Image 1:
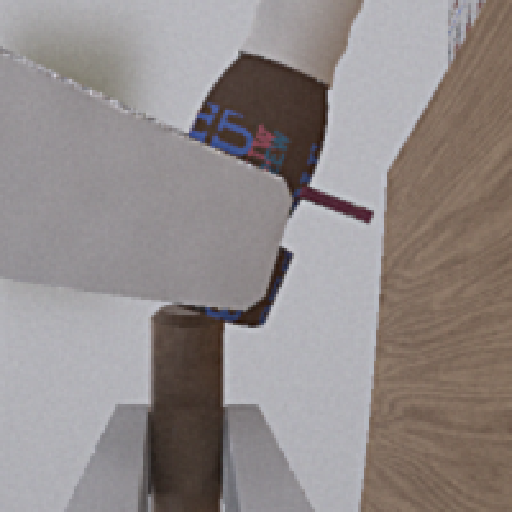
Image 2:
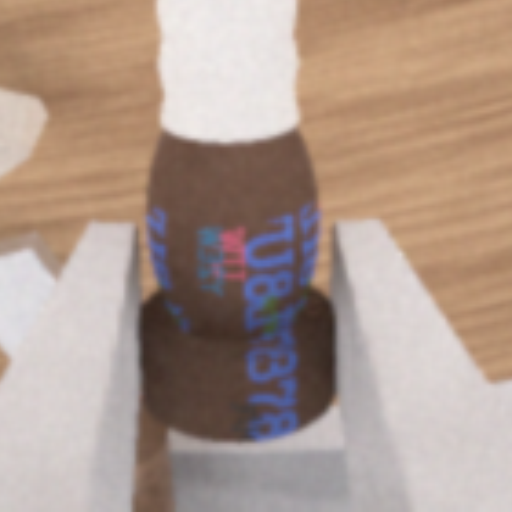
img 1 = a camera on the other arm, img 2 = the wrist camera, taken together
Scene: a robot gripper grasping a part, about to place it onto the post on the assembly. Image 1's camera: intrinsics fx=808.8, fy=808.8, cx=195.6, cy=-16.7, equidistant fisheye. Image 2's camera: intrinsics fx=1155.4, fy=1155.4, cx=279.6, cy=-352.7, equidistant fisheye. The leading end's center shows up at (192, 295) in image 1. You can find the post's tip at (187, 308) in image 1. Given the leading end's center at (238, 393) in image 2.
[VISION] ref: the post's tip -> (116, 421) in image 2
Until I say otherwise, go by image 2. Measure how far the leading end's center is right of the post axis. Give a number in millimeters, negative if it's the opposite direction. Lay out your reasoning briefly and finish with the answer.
Leading end at (238, 393), post at (116, 421)
Gap along the axis ≈ 4.9 mm
Pushed straight on, it lands at (239, 417)
Its miss has a component of 122.7 px right
Scale that way ≈ 9.27 px/mm
Offset = 122.7 / 9.27 = 13.2 mm
Final answer: 13.2
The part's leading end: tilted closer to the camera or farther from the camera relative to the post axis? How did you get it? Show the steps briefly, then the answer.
If it were straight, the part would be seen about 36° from end-on
It's seen about 58° from end-on
Its rear end leans 58 - 36 = 22° farther from the camera, so its leading end points closer to the camera
Final answer: closer
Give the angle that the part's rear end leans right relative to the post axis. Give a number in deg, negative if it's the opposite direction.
1
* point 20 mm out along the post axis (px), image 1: (188, 176)
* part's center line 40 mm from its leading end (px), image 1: (304, 18)
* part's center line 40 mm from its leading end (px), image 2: (227, 45)
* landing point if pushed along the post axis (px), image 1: (192, 331)
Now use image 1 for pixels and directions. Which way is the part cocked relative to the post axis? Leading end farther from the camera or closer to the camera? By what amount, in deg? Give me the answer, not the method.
closer, 1 deg
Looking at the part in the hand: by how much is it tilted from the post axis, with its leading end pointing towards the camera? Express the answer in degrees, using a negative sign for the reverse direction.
1
